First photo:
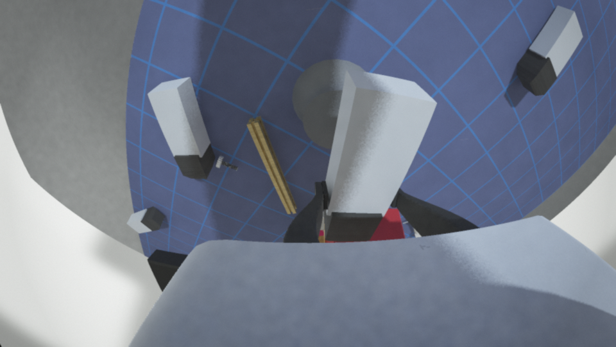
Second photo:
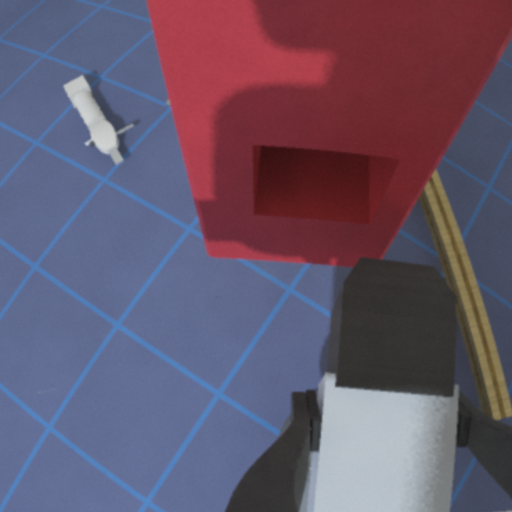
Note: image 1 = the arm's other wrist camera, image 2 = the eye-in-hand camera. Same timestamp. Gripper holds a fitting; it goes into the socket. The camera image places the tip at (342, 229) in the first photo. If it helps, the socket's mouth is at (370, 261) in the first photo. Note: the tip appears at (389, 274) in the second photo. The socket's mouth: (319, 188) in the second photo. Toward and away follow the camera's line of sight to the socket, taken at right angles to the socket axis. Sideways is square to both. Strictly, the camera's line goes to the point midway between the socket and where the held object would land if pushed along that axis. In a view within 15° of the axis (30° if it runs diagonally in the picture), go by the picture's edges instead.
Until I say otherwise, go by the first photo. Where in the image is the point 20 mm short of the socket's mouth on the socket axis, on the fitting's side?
(380, 247)

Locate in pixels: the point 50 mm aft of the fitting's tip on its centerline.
(363, 172)

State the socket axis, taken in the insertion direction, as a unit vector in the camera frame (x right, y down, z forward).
[-0.06, 0.72, 0.69]

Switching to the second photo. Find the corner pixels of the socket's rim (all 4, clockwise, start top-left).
(252, 144), (400, 159), (370, 224), (254, 215)

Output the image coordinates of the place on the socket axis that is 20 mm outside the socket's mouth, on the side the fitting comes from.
(316, 267)

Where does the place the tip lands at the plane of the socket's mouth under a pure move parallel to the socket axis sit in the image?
(388, 229)

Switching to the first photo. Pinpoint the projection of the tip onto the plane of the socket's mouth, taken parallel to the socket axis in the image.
(339, 238)

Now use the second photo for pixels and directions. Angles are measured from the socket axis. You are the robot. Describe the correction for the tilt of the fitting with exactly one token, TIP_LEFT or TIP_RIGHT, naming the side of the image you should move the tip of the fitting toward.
TIP_LEFT

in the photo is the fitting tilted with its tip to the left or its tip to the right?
right

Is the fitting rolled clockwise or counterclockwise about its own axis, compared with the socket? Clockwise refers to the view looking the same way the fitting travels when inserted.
counterclockwise

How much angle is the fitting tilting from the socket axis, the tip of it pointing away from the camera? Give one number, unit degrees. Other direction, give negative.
-1.5

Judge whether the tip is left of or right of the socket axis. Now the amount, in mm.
right, 17.2 mm

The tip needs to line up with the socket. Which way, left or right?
left

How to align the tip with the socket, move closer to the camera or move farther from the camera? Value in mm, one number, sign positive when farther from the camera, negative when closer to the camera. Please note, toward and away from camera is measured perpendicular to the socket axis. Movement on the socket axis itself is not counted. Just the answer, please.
-20.4

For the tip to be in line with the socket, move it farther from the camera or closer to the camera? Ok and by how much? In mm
closer, 20.4 mm
